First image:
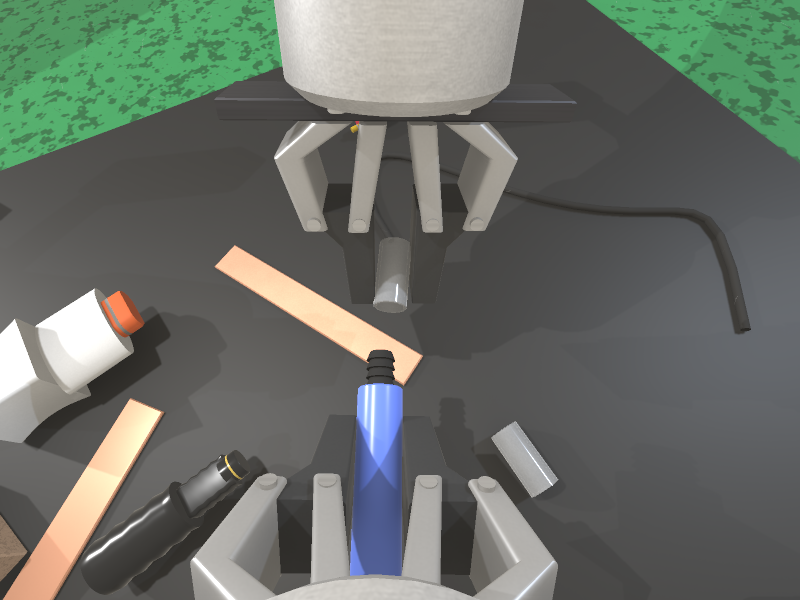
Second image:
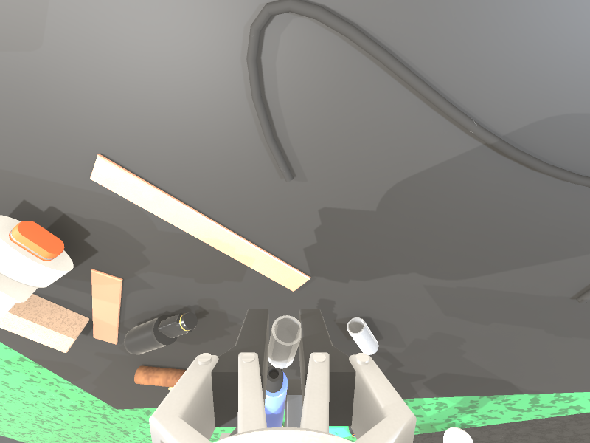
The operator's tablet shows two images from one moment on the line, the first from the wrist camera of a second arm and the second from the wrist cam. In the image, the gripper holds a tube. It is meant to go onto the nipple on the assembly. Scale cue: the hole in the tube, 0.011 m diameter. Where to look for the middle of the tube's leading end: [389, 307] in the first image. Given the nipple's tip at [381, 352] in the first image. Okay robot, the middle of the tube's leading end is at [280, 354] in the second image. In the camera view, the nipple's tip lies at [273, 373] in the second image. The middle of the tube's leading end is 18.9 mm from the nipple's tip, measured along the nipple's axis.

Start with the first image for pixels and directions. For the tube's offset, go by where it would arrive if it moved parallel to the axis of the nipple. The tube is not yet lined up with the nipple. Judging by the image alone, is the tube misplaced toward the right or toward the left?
Toward the right
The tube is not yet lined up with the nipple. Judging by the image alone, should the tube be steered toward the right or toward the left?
Toward the left
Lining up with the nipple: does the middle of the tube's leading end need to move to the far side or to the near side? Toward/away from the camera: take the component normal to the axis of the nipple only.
near side
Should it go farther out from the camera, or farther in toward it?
Farther in toward the camera, 1.8 mm.
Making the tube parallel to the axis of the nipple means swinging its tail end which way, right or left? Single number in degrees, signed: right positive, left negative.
-4
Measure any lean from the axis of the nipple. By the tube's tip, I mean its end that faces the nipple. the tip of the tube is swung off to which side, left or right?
left
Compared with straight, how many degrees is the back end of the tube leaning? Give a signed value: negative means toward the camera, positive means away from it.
-2°
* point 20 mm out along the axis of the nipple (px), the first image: [382, 302]
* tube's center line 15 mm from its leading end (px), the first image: [393, 272]
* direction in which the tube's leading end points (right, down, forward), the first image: [-0.08, 0.93, -0.35]
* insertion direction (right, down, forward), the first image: [-0.01, 0.92, -0.39]
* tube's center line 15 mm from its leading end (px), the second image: [284, 342]
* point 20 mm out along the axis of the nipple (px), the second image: [274, 357]
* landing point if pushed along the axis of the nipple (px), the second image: [279, 369]
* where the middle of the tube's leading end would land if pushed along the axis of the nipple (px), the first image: [389, 354]
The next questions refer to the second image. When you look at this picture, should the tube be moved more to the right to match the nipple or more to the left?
left
